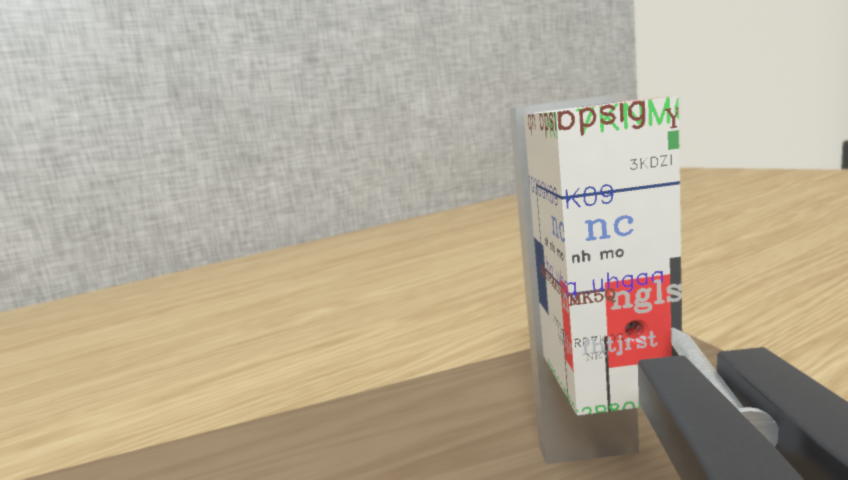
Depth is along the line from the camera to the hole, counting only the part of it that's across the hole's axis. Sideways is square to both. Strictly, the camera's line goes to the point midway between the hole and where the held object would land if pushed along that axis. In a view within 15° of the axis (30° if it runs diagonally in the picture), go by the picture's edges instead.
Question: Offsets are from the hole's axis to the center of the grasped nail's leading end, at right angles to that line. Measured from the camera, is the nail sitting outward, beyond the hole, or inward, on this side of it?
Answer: Outward
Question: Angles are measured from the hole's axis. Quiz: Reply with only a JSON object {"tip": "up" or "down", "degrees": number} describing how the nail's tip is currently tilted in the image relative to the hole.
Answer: {"tip": "up", "degrees": 9}
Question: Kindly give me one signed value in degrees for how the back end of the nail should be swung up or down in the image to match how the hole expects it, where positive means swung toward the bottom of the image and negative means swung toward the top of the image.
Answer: -9°
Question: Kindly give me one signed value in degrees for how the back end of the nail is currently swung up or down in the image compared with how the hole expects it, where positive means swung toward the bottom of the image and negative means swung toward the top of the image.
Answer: +9°
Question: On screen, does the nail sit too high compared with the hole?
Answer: Yes
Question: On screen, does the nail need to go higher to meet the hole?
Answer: No
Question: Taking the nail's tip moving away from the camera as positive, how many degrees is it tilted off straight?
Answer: 5°
